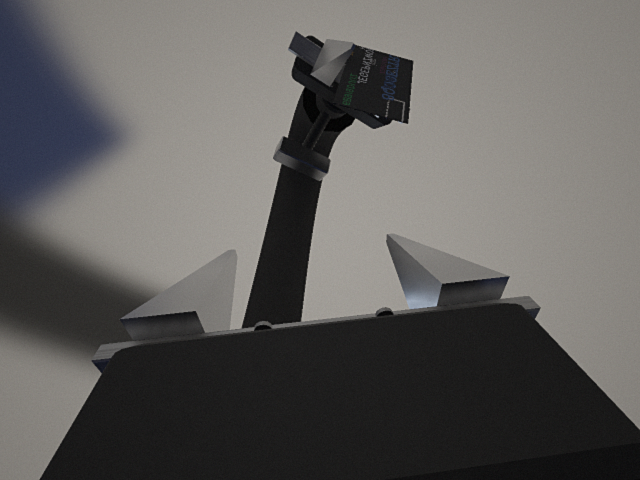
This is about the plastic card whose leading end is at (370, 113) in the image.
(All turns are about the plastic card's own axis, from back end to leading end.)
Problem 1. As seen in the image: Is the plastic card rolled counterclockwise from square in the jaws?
yes
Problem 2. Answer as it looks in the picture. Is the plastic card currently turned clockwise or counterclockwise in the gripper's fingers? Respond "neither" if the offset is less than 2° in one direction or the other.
counterclockwise
